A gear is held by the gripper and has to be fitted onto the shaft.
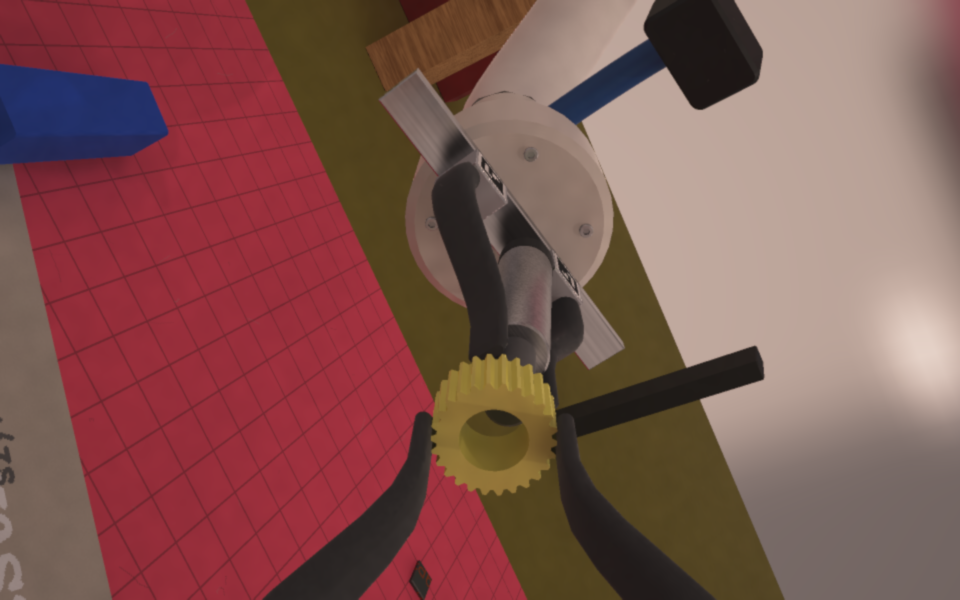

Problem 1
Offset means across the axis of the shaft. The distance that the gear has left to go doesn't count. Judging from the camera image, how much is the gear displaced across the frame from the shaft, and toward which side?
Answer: 2.9 mm toward the left
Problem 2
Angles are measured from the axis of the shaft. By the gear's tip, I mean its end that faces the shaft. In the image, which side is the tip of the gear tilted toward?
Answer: Left
